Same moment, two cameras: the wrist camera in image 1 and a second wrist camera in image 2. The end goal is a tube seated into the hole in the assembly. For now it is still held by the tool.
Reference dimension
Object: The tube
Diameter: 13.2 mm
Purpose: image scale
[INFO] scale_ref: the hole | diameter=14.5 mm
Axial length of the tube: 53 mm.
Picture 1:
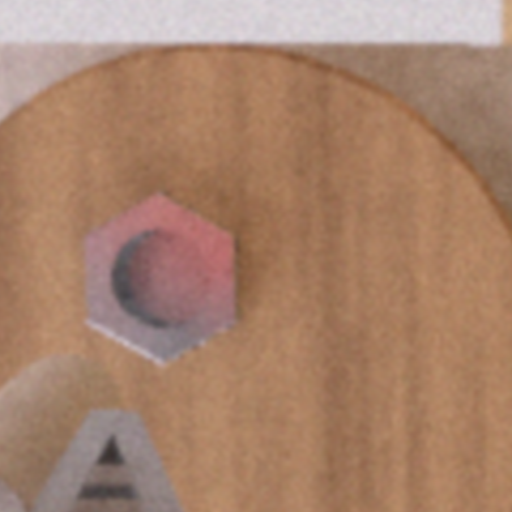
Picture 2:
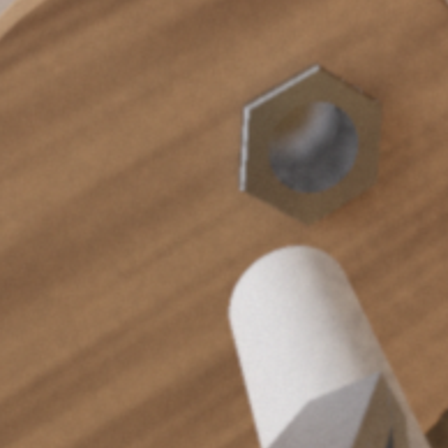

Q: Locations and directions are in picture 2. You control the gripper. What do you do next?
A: Tilt the tube's rear end 6° toward the top of the picture, pivoting on its tip. Shift the tube 13.4 mm to the right and 3.1 mm toward the top of the picture. Then guide it straight in.
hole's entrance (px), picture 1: [160, 278]
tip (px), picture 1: [68, 408]
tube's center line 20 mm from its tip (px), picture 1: [34, 446]
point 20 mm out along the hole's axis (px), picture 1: [130, 285]
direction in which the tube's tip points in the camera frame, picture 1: [-0.11, -0.24, 0.96]
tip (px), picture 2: [290, 303]
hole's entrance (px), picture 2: [314, 147]
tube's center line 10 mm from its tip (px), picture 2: [310, 357]
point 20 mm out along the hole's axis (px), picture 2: [349, 190]
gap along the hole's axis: 42.7 mm
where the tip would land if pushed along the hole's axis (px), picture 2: [229, 176]
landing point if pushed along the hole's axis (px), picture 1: [143, 369]
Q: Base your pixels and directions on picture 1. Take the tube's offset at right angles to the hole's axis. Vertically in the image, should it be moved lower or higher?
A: Higher
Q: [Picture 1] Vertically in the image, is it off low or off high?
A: Low
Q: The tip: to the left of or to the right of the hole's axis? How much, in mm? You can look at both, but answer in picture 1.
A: 3.1 mm left
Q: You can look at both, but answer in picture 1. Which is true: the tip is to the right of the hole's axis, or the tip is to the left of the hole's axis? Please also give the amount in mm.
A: 3.1 mm left
